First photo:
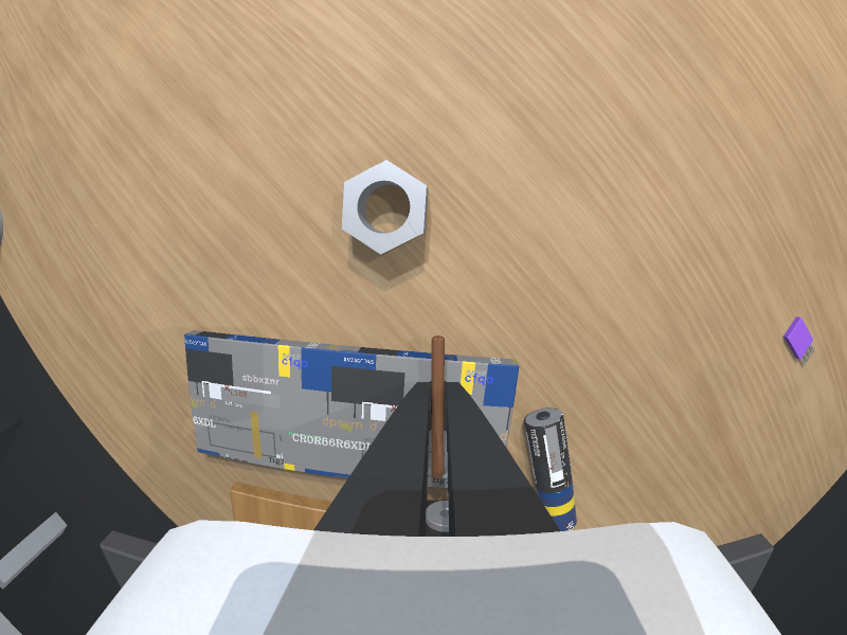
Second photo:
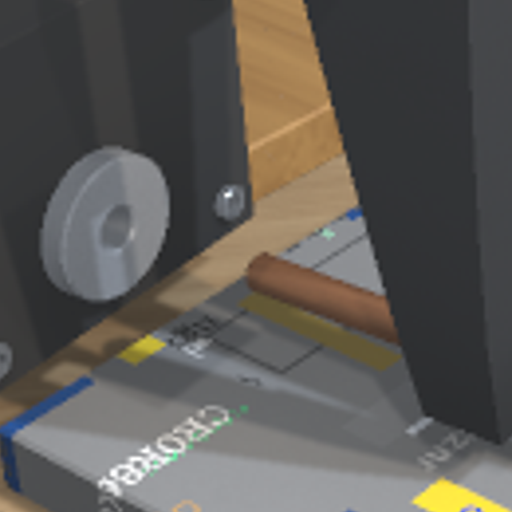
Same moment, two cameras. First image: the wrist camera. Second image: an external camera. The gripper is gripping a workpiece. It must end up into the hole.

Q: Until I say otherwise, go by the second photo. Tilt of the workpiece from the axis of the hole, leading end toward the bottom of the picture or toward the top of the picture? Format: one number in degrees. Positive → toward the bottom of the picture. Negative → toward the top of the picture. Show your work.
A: Leading end at [255, 270]
20 mm back along its center line: [383, 317]
If it were straight, that would be at [383, 317]
The difference has a component of 0.0 px toward the bottom of the picture
At about 8.28 px/mm, that's 0.0 / 8.28 = 0.0 mm
Its back end leans asin(0.0 / 20) = 0° that way
So: 0

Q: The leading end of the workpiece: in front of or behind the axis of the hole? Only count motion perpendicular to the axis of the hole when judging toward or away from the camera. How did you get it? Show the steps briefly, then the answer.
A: The second photo: leading end at [255, 270], hole at [118, 229]
The first photo: leading end at [437, 476], hole at [446, 512]
Let g be the gap along the axis, d the offset away from the second photo's camera, and s the offset downward in the second photo
s ≈ -1.1 mm
In the second photo it looks 17.4 mm out along the axis: 0.78 g + 0.62 d = 17.4
In the first photo it looks -4.3 mm across the axis (right is positive): -0.76 d + 0.65 s = -4.3
Solving: g = 18.6 mm, d = 4.7 mm
So: Behind

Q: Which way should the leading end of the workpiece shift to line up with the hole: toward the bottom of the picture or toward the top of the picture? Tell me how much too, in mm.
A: Down, 1.1 mm
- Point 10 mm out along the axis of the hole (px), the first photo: [446, 494]
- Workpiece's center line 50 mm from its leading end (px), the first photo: [437, 369]
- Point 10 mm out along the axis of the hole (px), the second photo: [178, 251]
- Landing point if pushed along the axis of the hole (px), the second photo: [143, 228]
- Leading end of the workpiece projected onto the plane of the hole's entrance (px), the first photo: [437, 509]

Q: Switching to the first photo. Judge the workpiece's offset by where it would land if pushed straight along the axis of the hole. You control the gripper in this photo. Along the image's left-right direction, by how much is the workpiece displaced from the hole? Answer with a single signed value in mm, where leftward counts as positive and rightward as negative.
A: +4.2 mm

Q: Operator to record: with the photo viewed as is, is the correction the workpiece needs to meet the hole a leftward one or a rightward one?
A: Rightward

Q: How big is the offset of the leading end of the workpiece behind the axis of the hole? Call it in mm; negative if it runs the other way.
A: 2.2

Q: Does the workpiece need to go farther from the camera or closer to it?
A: Closer to the camera, by 2.2 mm.
